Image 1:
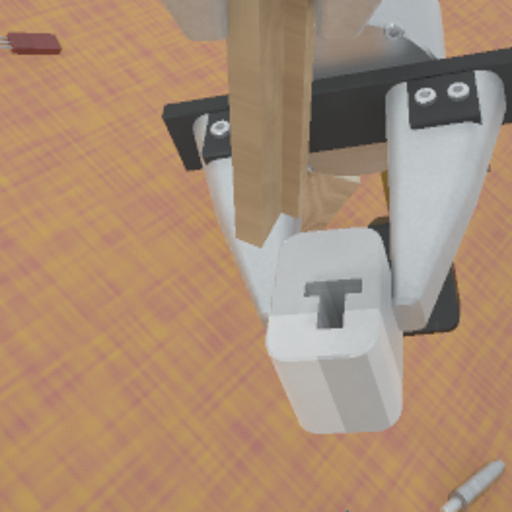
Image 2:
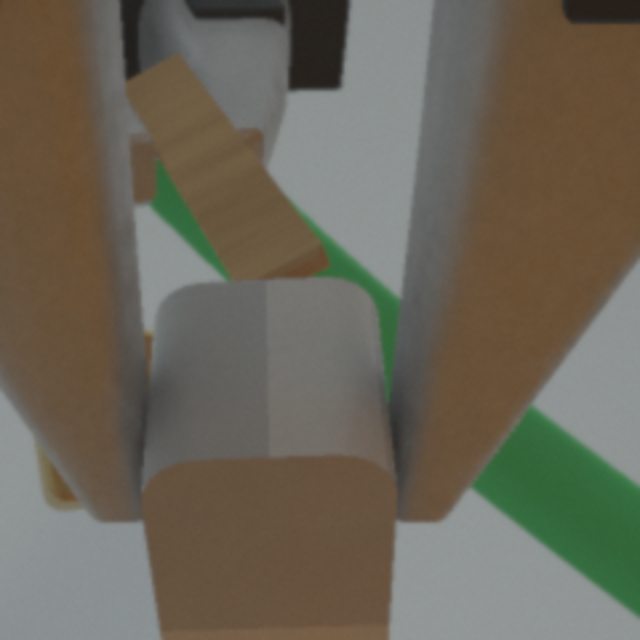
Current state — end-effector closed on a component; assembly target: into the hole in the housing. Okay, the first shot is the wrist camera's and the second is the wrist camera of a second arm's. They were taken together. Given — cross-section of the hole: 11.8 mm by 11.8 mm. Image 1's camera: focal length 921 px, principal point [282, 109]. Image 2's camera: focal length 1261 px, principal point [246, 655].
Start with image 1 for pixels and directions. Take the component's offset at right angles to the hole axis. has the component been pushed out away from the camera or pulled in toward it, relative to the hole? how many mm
pulled in toward the camera, 2 mm
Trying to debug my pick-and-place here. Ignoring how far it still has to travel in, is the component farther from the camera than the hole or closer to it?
Closer
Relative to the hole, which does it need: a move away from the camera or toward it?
away
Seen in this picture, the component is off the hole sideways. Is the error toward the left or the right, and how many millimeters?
Toward the left, 7 mm
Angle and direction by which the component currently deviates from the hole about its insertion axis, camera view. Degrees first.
19.1° clockwise
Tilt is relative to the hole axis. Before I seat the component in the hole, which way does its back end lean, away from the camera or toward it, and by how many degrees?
Toward the camera, by 12.9 degrees.
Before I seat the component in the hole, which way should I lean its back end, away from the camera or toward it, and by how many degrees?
Away from the camera, by 12.9 degrees.
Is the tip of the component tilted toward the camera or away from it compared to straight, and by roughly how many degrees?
Away from the camera, 12.9°
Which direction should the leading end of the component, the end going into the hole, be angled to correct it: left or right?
right
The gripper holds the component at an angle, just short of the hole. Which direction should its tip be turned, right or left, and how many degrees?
Right, 12.2 degrees
